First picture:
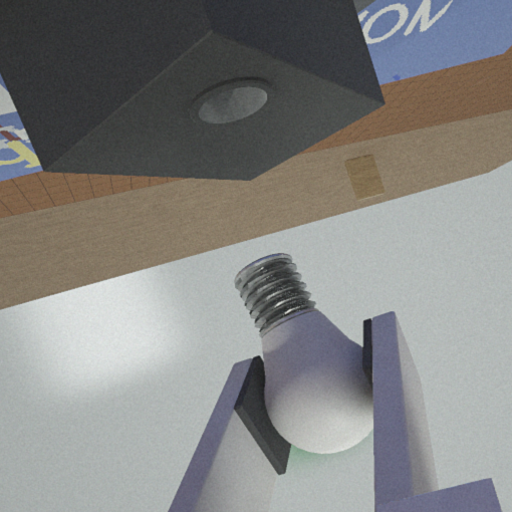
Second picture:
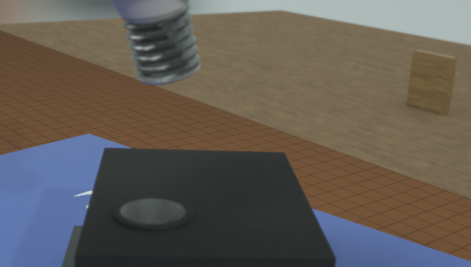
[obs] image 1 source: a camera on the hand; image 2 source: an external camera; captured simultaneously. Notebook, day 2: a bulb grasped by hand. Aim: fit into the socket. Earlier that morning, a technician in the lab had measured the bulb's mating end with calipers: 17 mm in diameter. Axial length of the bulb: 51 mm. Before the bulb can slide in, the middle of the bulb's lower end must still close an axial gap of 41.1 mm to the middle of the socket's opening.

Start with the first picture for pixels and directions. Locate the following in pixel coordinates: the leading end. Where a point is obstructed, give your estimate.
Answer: (262, 269)
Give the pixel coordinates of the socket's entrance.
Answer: (233, 106)
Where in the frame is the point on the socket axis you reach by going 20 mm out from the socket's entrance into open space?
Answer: (261, 183)
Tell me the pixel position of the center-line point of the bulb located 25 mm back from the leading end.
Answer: (305, 354)
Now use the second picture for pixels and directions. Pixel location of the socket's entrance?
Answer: (153, 210)
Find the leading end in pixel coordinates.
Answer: (169, 72)
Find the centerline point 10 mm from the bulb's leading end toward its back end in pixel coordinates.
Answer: (160, 34)
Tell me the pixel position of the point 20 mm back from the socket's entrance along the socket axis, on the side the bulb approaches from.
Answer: (154, 142)
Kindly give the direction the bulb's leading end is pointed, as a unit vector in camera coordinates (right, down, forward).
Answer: [0.17, 0.89, 0.43]
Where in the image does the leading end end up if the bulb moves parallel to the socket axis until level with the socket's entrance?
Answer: (164, 223)
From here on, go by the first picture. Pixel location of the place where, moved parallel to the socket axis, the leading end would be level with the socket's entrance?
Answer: (201, 107)
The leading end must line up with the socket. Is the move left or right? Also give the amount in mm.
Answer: 7.5 mm right
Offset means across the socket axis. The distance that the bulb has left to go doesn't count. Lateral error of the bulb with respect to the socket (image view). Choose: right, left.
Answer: Left
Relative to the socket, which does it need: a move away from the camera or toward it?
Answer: away
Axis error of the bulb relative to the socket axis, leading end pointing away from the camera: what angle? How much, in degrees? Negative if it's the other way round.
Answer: 15
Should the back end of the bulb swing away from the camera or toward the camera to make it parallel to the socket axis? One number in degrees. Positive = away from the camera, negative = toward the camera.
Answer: 15
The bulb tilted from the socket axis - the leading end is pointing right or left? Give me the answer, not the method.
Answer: left
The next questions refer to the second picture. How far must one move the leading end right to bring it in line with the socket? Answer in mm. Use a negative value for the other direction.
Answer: -3.2
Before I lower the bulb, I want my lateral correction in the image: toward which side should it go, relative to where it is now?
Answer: The left.
